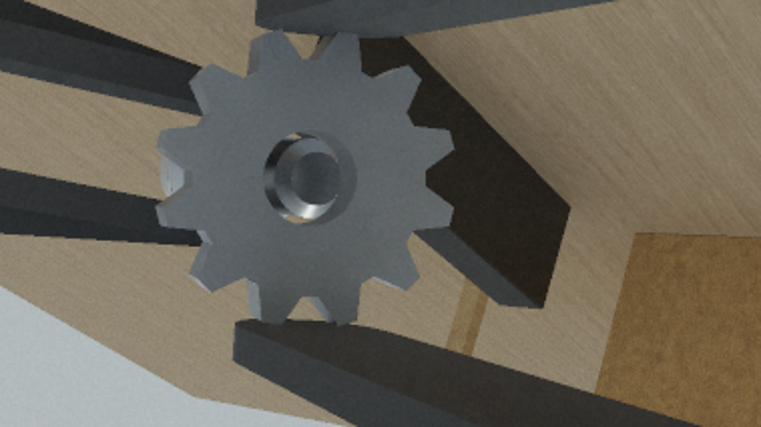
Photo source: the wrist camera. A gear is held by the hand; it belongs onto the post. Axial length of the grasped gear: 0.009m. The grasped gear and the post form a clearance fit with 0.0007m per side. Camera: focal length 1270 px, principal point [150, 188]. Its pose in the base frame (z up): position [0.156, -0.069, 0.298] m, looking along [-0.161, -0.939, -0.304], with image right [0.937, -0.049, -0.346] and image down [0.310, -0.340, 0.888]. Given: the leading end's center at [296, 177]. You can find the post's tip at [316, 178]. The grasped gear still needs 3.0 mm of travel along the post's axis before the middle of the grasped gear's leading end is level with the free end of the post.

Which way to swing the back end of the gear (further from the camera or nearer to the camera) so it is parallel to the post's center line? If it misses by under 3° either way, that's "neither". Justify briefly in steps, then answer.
Leading end at [296, 177]
10 mm back along its center line: [312, 178]
If it were straight, that would be at [321, 179]
The difference has a component of 9.2 px nearer to the camera
At about 6.73 px/mm, that's 9.2 / 6.73 = 1.4 mm
Its back end leans asin(1.4 / 10) = 8° that way, so its leading end points further from the camera
=> Further
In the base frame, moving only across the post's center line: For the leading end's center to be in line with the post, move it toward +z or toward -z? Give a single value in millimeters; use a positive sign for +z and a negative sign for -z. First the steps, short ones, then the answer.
Move toward the bottom of the picture ≈ -0.1 mm, along [0.24, -0.35, 0.90]
Move further from the camera ≈ 4.5 mm, along [0.89, -0.30, -0.36]
z: -0.1 × 0.9 + 4.5 × -0.36 = -1.7 mm
=> -1.7
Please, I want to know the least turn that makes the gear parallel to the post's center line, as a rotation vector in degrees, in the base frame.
[-1, 3, -7]
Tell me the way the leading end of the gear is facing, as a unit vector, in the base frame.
[-0.27, -0.92, -0.27]
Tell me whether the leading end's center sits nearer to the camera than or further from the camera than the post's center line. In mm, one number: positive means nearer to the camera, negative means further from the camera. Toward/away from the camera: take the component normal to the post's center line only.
4.5
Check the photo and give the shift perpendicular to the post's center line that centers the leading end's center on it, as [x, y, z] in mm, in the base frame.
[3.9, -1.3, -1.7]
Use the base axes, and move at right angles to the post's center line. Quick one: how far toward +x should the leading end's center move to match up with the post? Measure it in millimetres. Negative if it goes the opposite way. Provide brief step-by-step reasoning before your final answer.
Move toward the bottom of the picture ≈ -0.1 mm, along [0.24, -0.35, 0.90]
Move further from the camera ≈ 4.5 mm, along [0.89, -0.30, -0.36]
x: -0.1 × 0.24 + 4.5 × 0.89 = 4.0 mm
=> 4.0
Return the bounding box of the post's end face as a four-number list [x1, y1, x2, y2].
[291, 151, 341, 205]
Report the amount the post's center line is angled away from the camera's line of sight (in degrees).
22°
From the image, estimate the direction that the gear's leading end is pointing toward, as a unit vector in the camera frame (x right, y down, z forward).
[-0.11, -0.01, 0.99]
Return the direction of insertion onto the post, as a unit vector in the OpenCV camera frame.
[-0.24, -0.03, 0.97]
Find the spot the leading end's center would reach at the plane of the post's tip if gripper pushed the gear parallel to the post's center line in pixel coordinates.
[288, 177]
